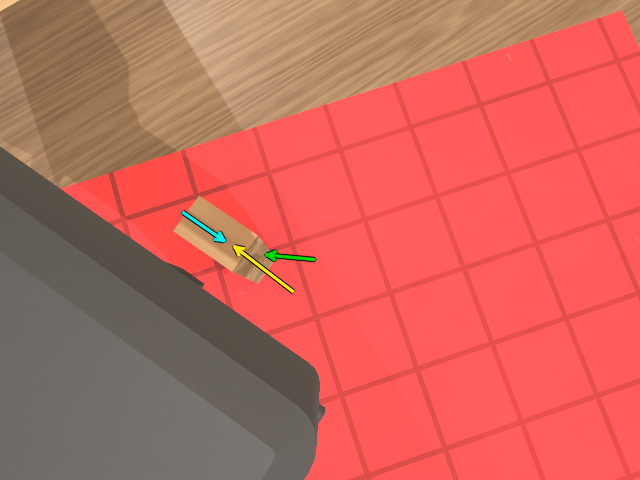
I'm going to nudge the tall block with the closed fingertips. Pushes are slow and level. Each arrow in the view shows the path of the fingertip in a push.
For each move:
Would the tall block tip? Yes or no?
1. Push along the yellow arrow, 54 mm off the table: Yes
